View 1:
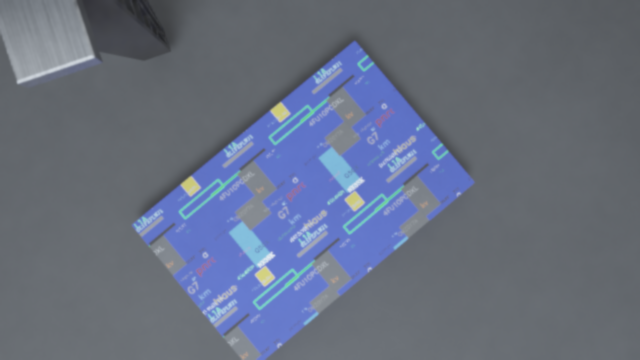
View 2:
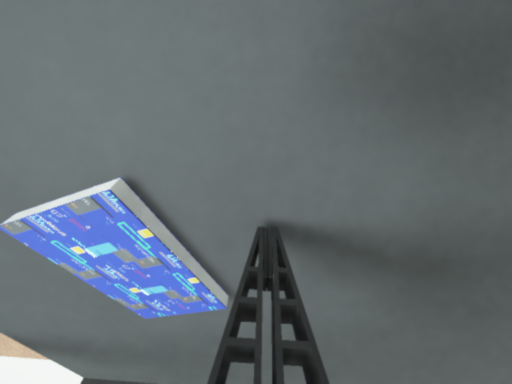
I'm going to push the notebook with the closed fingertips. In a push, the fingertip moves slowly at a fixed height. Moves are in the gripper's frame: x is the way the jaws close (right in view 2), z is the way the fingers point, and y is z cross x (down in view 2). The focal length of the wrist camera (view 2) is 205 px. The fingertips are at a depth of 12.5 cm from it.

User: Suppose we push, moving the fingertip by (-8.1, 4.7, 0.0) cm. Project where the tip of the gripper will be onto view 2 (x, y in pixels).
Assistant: (158, 271)

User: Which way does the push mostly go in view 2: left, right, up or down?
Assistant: left

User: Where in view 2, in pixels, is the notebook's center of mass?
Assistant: (136, 267)

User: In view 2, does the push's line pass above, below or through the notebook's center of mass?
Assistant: Below it

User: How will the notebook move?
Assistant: It slides, and turns clockwise by about 15° (seen from above).

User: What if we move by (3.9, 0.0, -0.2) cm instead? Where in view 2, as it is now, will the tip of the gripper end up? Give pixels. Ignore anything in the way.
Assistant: (332, 239)

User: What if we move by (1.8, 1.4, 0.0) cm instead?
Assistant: (294, 249)

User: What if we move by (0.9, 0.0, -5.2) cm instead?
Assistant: (289, 335)

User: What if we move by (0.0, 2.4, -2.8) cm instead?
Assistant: (265, 300)
